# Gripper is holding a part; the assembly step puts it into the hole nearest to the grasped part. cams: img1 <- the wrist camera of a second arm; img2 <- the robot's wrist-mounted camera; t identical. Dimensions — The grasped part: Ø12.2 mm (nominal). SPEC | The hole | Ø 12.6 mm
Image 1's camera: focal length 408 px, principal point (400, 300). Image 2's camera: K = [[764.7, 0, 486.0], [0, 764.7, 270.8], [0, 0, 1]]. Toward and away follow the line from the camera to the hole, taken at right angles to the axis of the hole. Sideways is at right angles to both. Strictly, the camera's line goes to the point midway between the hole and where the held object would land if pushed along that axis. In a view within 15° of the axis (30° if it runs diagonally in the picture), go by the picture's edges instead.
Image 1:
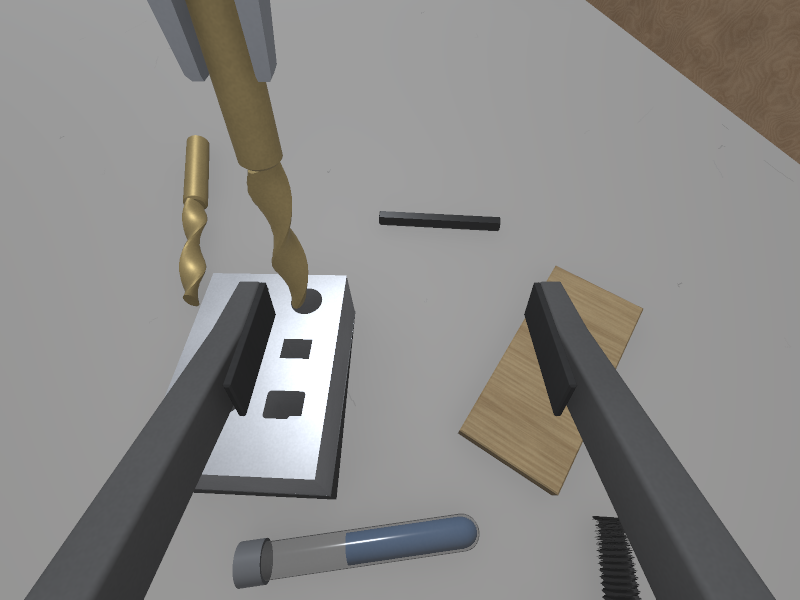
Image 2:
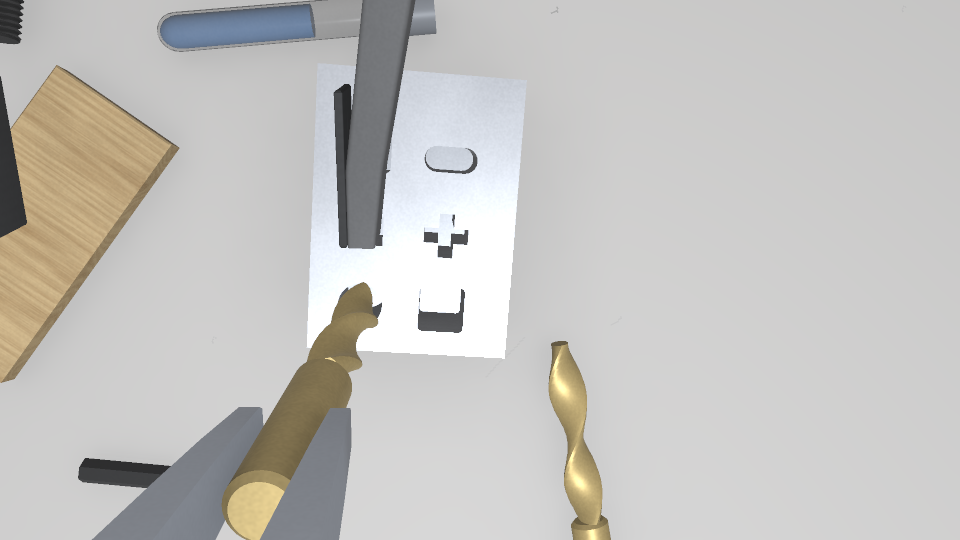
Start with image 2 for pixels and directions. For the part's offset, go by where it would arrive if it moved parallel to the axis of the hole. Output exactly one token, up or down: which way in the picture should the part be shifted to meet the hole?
down

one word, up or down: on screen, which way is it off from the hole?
up

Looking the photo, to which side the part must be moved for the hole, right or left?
Left

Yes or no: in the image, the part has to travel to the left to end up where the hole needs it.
Yes

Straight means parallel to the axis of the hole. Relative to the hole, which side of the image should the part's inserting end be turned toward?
Left

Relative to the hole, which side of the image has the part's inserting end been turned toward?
Right

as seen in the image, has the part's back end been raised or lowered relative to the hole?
it's been lowered.

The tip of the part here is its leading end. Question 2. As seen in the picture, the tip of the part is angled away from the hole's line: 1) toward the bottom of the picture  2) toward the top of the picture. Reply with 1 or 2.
2
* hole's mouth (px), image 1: (306, 301)
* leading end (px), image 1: (299, 296)
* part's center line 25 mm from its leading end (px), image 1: (285, 249)
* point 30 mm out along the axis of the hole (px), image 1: (287, 251)
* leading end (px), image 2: (363, 302)
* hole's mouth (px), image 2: (359, 305)
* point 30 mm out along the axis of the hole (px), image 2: (348, 329)
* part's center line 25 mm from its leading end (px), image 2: (349, 331)
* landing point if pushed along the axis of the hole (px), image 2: (364, 298)
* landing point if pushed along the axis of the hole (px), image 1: (302, 305)
